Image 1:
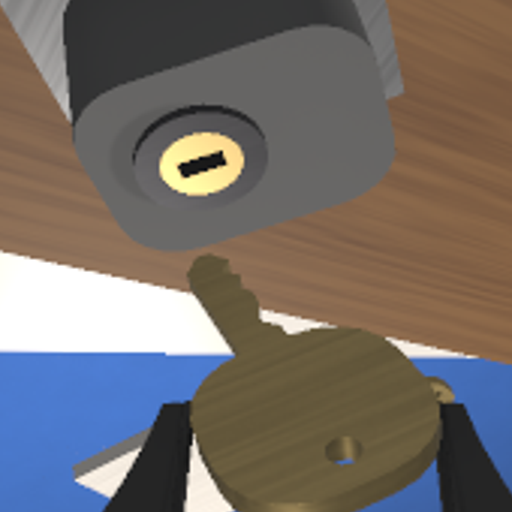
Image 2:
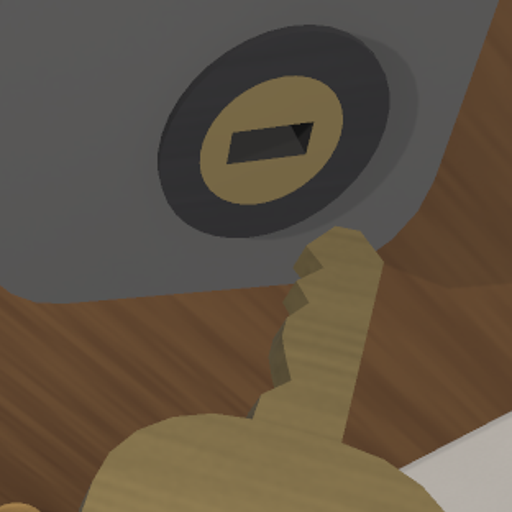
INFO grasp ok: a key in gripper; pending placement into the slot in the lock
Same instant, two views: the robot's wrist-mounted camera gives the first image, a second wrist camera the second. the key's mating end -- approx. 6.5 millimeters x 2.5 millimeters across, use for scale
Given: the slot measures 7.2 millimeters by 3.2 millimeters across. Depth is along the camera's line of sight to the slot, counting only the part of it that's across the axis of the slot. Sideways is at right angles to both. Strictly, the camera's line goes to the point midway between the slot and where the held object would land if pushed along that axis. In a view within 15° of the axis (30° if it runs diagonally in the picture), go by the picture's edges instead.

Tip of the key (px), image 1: (203, 263)
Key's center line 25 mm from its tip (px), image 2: (281, 465)
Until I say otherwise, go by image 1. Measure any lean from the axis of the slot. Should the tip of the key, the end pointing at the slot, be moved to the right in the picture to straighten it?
Yes
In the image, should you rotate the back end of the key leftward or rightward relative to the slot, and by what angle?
Leftward, 15°
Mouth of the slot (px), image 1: (202, 164)
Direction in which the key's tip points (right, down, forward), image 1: [-0.42, -0.51, 0.75]
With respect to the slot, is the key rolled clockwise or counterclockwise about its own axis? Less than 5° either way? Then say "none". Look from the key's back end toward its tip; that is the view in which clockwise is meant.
Clockwise
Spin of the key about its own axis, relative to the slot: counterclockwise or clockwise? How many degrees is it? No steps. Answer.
Clockwise, 12°
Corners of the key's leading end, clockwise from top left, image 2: (335, 225), (360, 231), (344, 253), (320, 248)
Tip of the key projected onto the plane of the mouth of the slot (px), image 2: (294, 147)
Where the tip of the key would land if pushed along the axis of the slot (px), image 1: (185, 165)
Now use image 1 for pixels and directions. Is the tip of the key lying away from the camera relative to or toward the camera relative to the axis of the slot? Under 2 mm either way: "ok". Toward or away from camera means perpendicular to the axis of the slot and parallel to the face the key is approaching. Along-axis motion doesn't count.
ok
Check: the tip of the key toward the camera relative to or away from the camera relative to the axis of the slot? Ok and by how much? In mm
Toward, 0.3 mm
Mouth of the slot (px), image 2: (269, 143)
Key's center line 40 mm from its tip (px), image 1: (331, 442)
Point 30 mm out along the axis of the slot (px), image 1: (234, 323)
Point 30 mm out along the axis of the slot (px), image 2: (341, 299)
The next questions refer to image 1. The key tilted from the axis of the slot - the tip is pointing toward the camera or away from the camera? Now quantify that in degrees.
Away, 17°
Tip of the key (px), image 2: (340, 239)
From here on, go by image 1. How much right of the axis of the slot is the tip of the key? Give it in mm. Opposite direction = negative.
-2.5
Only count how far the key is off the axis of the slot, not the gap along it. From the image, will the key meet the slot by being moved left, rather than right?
No
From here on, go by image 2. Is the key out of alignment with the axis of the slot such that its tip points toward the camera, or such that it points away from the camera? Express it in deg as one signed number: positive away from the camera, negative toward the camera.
-2
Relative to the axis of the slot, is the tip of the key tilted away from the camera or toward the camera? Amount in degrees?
Toward, 2°
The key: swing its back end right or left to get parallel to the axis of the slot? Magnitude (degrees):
Right, 22°
